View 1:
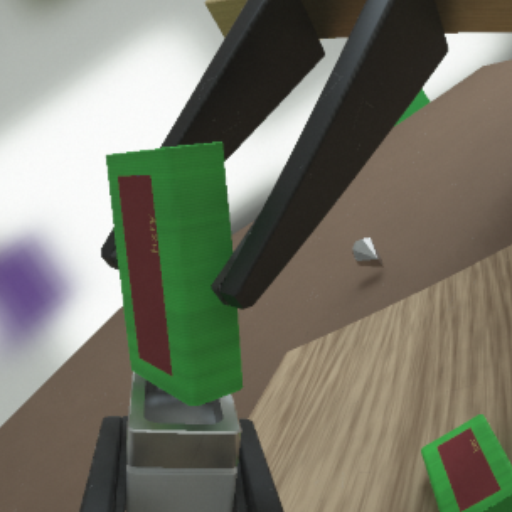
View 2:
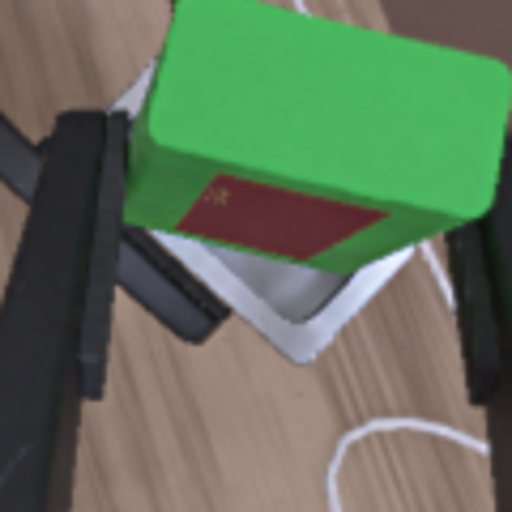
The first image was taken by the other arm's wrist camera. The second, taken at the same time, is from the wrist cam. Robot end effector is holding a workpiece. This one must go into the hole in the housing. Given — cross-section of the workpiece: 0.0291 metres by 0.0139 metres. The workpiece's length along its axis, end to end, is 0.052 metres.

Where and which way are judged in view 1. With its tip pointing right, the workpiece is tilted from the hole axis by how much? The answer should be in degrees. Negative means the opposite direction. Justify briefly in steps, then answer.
Tip at (183, 378)
50 mm back along its center line: (160, 157)
If it were straight, that would be at (193, 156)
The difference has a component of 32.9 px left
At about 4.74 px/mm, that's 32.9 / 4.74 = 6.9 mm
Its rear end leans asin(6.9 / 50) = 8° that way, so its tip points right
So: 8
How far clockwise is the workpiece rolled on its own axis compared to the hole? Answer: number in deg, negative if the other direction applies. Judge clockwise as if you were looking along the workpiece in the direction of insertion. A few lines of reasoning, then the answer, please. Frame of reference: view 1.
Across its tip, its midline runs from (157, 387) to (208, 370)
Matched to the hole, that would run from (153, 381) to (214, 375)
So it's rolled about 29° counterclockwise
So: -29
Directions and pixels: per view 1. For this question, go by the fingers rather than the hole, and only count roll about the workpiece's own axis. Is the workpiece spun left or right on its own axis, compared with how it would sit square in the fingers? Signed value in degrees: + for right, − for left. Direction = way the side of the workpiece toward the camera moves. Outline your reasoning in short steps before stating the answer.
Across its tip, its midline runs from (157, 387) to (208, 370)
Square in the fingers, that would run from (161, 388) to (205, 368)
So it's rolled about 12° left
So: -12
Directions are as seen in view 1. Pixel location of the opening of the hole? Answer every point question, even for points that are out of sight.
(181, 390)
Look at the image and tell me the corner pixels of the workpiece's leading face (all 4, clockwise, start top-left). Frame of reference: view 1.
(128, 369), (177, 354), (246, 388), (192, 408)
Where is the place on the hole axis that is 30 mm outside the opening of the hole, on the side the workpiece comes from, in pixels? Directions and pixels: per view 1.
(187, 264)
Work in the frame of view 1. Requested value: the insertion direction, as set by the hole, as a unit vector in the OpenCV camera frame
[-0.03, 0.98, 0.17]
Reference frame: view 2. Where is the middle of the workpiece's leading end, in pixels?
(247, 193)
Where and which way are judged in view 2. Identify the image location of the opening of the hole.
(248, 192)
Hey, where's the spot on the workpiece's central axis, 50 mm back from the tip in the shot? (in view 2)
(330, 108)
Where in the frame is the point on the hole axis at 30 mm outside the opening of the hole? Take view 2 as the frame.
(257, 174)
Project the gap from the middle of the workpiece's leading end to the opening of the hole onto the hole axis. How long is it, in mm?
3.1 mm
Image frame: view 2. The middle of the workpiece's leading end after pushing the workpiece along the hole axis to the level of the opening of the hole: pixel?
(246, 194)
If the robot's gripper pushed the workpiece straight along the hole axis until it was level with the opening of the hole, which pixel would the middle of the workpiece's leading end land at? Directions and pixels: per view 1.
(183, 390)
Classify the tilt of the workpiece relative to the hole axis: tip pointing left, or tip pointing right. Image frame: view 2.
Left
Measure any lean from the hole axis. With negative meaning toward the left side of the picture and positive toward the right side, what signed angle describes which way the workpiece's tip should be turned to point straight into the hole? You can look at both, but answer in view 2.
+6°
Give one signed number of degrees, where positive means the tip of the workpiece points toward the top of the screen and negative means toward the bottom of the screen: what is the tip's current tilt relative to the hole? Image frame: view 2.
-5
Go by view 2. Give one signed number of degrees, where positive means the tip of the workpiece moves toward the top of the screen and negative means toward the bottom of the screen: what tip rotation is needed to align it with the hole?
5
